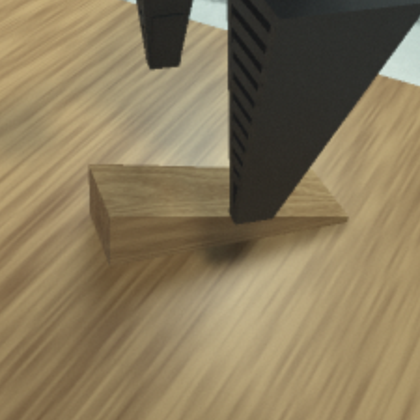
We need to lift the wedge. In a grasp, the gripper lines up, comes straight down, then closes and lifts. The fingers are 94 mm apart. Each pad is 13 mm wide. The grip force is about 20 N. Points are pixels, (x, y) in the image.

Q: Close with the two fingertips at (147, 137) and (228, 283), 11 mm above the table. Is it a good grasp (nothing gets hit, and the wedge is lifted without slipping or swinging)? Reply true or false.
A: true
